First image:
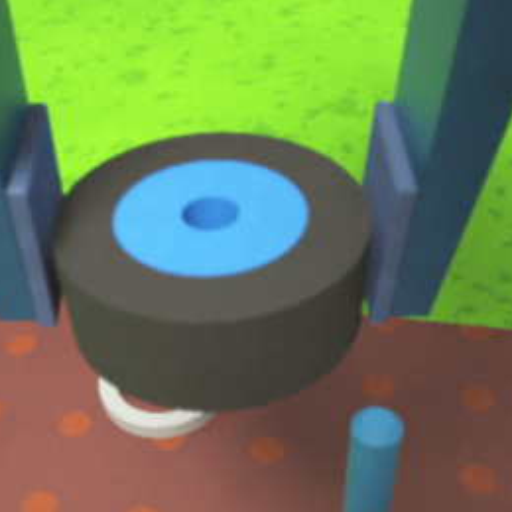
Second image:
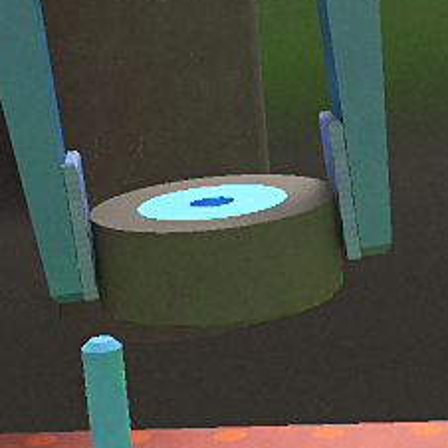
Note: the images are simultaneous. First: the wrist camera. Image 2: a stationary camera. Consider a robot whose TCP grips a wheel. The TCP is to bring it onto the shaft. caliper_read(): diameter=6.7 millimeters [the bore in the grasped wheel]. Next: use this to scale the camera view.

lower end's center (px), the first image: [216, 306]
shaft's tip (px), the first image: [377, 420]
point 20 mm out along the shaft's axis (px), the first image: [393, 298]
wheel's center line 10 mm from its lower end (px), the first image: [212, 243]
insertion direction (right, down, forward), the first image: [0.05, 0.71, 0.70]
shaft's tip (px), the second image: [100, 339]
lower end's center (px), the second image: [221, 295]
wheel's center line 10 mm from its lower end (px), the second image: [214, 230]
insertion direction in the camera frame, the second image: [0.09, 0.97, 0.24]
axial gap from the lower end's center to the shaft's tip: 8.3 mm
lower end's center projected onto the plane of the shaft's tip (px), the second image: [226, 349]
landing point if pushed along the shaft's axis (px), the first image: [220, 352]

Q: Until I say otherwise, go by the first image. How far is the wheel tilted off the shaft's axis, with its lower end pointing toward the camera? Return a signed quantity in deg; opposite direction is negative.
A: 1

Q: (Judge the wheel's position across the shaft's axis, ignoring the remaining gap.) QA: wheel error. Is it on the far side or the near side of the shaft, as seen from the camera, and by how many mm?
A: Far side, 11.0 mm

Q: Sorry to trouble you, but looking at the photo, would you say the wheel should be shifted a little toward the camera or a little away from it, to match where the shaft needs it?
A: toward

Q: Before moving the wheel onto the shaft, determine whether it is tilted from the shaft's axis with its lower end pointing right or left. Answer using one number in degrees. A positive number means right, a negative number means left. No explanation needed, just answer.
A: -1
